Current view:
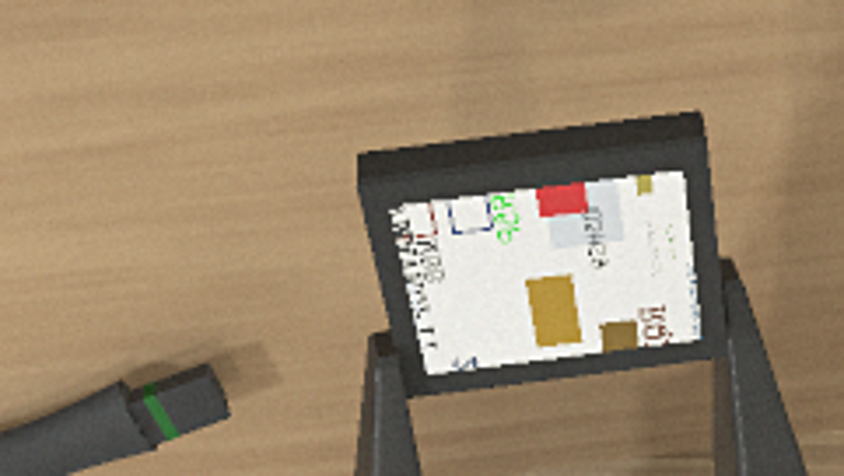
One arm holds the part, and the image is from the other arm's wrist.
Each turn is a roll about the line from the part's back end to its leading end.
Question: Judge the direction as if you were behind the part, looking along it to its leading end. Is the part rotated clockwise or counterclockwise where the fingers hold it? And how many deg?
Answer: 9.7° counterclockwise

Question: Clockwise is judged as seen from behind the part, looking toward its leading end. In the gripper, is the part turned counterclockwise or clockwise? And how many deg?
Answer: 9.7° counterclockwise

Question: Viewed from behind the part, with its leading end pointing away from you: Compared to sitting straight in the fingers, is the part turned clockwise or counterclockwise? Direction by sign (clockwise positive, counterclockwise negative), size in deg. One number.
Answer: -9.7

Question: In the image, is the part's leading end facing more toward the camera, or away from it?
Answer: Toward
